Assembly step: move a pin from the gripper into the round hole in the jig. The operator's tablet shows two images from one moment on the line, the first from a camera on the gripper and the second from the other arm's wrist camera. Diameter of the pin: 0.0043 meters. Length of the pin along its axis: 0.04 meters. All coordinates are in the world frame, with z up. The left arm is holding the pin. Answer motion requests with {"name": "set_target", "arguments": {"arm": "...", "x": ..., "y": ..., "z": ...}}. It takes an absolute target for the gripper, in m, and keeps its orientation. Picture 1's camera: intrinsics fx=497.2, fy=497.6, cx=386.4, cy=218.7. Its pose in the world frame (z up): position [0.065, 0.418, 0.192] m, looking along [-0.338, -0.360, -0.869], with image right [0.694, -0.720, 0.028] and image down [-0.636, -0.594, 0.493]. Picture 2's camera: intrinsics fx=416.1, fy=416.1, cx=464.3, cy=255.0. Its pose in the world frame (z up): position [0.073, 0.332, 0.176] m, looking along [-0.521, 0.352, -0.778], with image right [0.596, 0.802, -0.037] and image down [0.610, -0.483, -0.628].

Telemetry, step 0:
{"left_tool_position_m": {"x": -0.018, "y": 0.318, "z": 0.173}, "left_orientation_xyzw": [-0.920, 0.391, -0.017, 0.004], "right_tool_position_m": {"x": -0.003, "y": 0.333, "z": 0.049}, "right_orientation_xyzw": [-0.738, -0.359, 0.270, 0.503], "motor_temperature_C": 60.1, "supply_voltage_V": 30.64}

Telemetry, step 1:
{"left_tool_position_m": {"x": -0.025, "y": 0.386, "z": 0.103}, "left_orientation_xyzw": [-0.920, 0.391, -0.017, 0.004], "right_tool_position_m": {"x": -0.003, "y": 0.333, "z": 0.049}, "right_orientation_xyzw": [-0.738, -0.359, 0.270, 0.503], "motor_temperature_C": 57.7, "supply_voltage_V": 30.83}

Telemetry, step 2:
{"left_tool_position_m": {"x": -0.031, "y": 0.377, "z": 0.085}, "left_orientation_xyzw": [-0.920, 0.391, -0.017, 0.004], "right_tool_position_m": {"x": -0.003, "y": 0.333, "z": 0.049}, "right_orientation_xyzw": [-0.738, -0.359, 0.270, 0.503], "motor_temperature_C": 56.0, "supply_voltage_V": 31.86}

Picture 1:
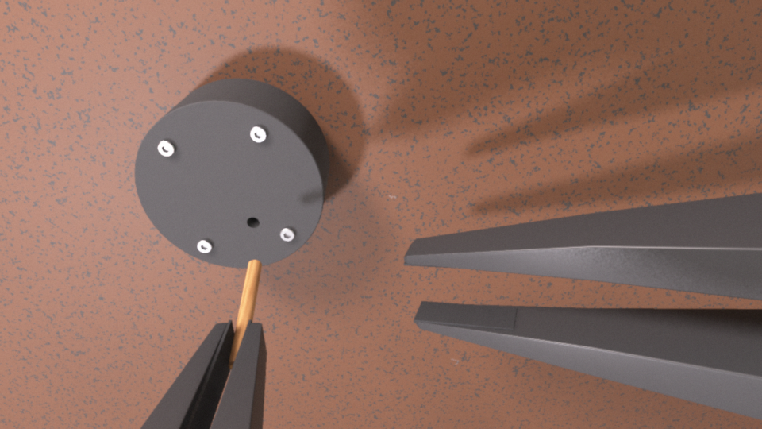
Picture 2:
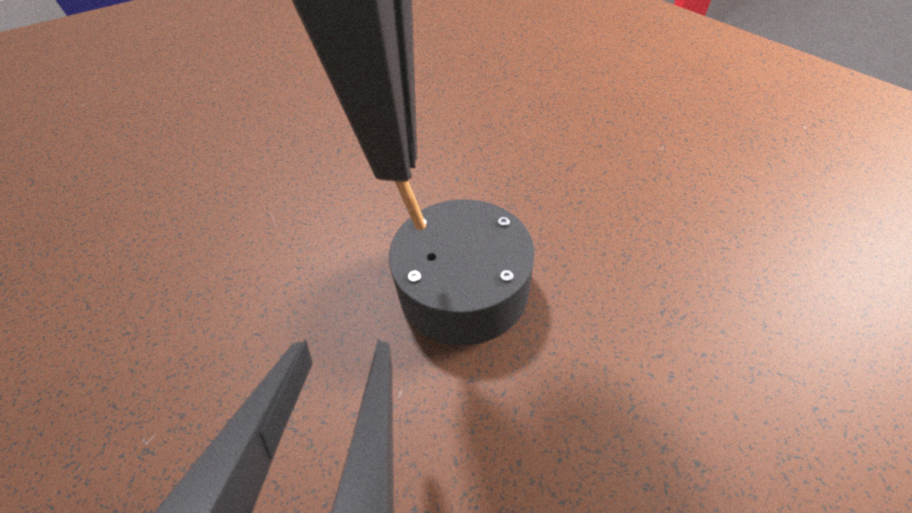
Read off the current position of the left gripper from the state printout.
{"x": -0.031, "y": 0.377, "z": 0.085}
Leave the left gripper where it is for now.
{"name": "set_target", "arguments": {"arm": "left", "x": -0.031, "y": 0.377, "z": 0.085}}
